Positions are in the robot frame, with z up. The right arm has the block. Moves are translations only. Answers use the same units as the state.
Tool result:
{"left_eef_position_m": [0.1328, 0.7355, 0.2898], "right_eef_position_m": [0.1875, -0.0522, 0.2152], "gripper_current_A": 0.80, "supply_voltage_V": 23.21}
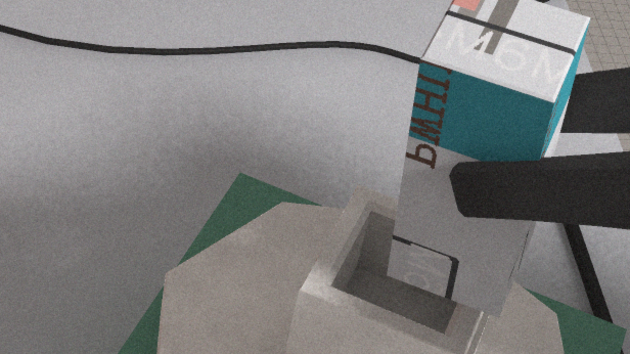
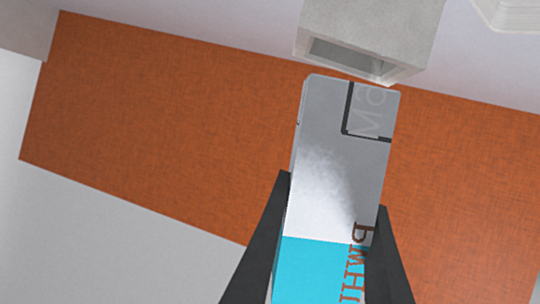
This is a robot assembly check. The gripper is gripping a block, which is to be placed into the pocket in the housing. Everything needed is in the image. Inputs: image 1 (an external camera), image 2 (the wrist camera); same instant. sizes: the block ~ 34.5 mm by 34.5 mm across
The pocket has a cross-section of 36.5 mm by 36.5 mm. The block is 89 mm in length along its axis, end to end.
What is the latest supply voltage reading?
23.21 V
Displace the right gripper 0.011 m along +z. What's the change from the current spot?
[0.0000, 0.0000, 0.0110]
